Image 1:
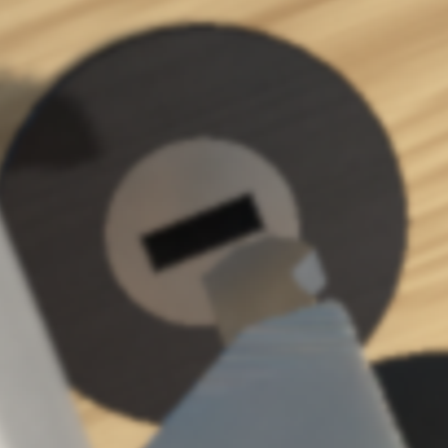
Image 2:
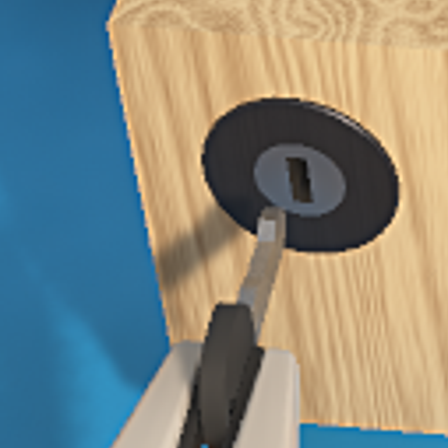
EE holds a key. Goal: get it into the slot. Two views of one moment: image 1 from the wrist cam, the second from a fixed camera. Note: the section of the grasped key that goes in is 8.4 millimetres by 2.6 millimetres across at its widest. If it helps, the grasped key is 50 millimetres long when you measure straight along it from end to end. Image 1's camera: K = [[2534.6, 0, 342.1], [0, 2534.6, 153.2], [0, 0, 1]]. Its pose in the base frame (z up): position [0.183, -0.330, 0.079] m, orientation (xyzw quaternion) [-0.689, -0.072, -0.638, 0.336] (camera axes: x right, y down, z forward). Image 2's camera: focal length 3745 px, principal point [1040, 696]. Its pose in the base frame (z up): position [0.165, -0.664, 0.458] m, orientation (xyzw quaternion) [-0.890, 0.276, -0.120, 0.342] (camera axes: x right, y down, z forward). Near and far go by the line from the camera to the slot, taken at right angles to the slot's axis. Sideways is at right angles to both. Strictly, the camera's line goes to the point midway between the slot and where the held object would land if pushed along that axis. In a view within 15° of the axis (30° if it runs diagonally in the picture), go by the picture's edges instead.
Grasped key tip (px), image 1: [258, 257]
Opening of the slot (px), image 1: [202, 232]
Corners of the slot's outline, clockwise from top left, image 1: [137, 235], [251, 190], [266, 229], [153, 274]
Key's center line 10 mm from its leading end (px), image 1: [279, 306]
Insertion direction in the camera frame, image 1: [-0.14, -0.24, 0.96]
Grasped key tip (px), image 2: [276, 214]
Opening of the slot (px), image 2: [299, 180]
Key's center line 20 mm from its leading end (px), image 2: [252, 298]
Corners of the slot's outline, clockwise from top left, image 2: [286, 156], [306, 158], [313, 202], [293, 201]
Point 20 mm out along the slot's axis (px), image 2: [270, 262]
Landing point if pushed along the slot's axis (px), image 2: [294, 164]
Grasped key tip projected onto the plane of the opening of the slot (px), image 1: [240, 211]

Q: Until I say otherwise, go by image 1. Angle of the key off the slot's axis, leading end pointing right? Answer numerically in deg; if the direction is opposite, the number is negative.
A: -1

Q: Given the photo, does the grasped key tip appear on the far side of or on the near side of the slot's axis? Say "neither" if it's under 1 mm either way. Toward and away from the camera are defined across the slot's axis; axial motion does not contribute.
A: neither

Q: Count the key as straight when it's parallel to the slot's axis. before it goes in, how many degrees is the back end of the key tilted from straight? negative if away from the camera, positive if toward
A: -3°

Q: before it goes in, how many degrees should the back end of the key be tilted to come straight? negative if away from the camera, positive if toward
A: +3°

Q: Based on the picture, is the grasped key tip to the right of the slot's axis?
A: Yes

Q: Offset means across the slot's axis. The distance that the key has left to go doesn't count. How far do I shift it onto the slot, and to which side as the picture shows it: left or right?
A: 3.2 mm to the left

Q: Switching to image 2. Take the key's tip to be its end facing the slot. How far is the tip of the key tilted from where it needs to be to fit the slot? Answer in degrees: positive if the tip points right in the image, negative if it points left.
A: -3°

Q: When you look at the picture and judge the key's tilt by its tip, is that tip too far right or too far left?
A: The tip is too far left.

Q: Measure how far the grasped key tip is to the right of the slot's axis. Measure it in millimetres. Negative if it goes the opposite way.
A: -1.6

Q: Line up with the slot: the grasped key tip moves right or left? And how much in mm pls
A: 1.6 mm right

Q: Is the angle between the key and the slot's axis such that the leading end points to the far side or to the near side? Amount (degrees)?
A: 2 degrees to the far side

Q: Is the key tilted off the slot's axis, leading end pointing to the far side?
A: Yes
